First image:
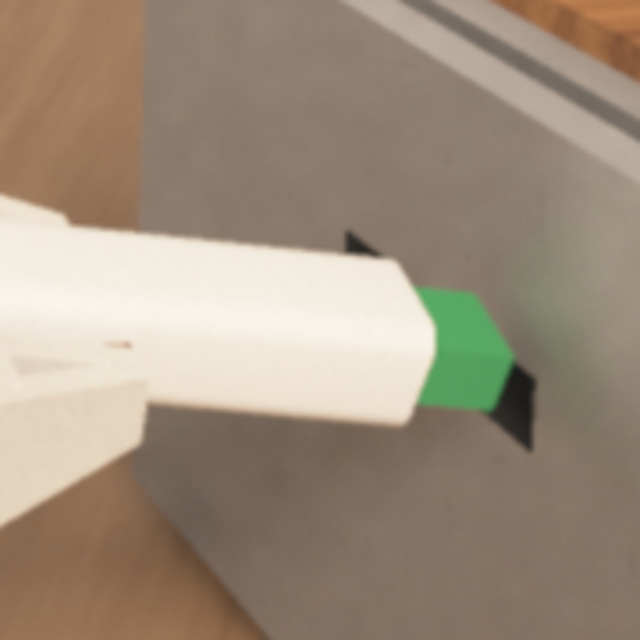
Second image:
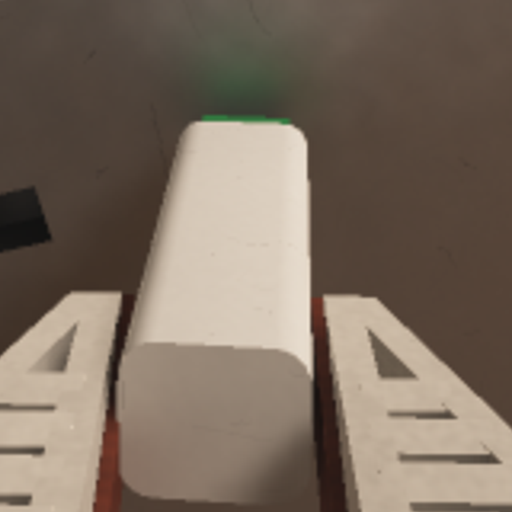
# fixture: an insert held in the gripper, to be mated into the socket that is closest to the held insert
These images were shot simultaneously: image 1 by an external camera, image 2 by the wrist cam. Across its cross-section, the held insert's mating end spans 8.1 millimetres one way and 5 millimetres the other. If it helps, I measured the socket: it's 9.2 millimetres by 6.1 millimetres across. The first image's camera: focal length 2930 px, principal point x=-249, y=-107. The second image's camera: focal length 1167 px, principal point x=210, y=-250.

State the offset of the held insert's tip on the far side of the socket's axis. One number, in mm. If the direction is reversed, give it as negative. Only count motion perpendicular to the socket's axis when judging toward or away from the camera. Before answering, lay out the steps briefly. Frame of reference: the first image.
The first image: leading end at x=484, y=351, socket at x=506, y=393
The second image: leading end at x=246, y=141, socket at x=253, y=164
Let g be the gap along the axis, d the offset away from the first image's camera, and s the offset downward in the first image
s ≈ -3.3 mm
In the first image it looks 1.1 mm out along the axis: 0.9 g + 0.43 d = 1.1
In the second image it looks -0.6 mm across the axis (right is positive): -0.8 d + 0.6 s = -0.6
Solving: g = 2.0 mm, d = -1.7 mm
Final answer: -1.7

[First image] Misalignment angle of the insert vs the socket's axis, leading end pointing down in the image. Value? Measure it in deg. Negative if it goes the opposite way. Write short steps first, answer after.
Leading end at x=484, y=351
30 mm back along its center line: x=115, y=315
If it were straight, that would be at x=109, y=385
The difference has a component of 68.8 px up in the image
At about 13.76 px/mm, that's 68.8 / 13.76 = 5.0 mm
Its back end leans asin(5.0 / 30) = 10° that way, so its leading end points down in the image
Final answer: +10

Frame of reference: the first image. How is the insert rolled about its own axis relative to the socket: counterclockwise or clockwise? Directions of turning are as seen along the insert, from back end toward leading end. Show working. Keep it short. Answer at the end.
Across its leading end, its midline runs from x=474, y=376 to x=495, y=326
Matched to the socket, that would run from x=478, y=380 to x=491, y=321
So it's rolled about 16° clockwise
Final answer: clockwise

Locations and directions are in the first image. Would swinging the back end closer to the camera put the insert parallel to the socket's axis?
no

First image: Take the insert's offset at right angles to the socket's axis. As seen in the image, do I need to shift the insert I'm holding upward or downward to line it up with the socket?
downward

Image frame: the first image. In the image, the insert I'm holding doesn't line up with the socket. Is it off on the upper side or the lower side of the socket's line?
upper
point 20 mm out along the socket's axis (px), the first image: x=260, y=417
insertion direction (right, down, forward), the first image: [0.98, -0.05, 0.21]
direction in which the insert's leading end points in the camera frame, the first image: [0.96, 0.12, 0.23]
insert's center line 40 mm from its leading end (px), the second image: x=216, y=397
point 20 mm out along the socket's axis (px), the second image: x=257, y=305
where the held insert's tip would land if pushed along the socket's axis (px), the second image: x=246, y=129
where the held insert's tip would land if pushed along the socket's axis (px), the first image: x=510, y=349

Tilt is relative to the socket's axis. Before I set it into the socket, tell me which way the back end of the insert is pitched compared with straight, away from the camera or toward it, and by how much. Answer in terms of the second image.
Toward the camera by 10°

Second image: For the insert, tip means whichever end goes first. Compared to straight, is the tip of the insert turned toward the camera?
No
